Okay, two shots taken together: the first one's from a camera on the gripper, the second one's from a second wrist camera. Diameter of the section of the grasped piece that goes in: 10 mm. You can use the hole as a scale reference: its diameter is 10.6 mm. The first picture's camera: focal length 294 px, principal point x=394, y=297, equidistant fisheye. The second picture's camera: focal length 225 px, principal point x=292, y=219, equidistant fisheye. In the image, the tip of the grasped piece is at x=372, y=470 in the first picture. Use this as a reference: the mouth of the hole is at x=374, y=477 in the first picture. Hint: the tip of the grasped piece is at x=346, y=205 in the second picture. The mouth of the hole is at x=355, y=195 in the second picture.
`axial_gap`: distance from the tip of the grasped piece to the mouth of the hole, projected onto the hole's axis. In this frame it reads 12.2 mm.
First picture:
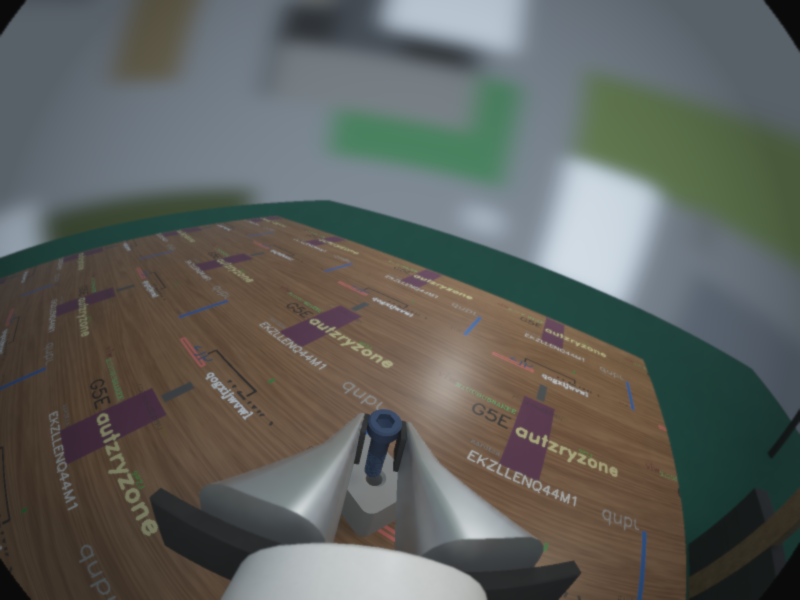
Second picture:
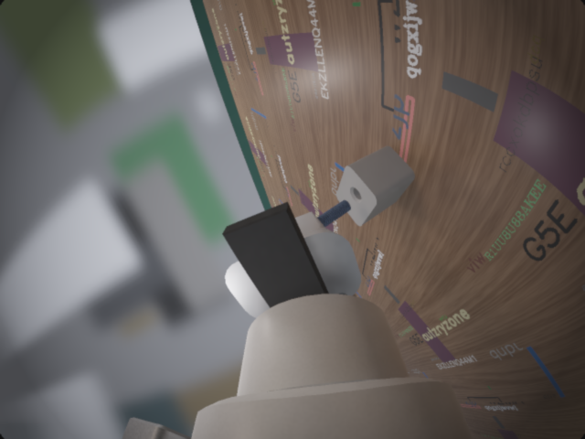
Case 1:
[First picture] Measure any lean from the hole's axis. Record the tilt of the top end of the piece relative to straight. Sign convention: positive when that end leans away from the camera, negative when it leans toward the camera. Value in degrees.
-5°

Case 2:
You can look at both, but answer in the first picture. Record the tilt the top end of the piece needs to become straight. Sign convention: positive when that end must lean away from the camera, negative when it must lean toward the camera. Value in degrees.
5°

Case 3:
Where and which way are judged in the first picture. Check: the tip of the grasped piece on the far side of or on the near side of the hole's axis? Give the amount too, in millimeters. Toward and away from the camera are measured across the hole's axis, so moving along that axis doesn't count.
near side, 2.7 mm

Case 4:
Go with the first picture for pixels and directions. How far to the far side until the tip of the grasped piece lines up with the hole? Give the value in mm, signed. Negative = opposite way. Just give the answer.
2.7
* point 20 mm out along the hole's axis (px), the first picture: x=379, y=461
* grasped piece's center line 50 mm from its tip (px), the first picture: x=384, y=424
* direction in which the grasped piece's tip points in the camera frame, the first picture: [-0.17, 0.85, 0.49]
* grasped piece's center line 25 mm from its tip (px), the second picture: x=322, y=221
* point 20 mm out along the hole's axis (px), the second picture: x=336, y=206
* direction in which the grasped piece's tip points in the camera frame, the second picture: [0.81, -0.51, 0.28]
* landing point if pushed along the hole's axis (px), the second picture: x=358, y=198
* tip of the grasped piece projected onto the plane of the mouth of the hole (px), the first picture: x=370, y=480

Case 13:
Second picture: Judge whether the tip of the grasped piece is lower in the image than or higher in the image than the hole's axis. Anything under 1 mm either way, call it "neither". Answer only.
lower

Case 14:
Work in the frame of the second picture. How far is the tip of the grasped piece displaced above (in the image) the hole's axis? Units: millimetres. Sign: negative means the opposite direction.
-3.3
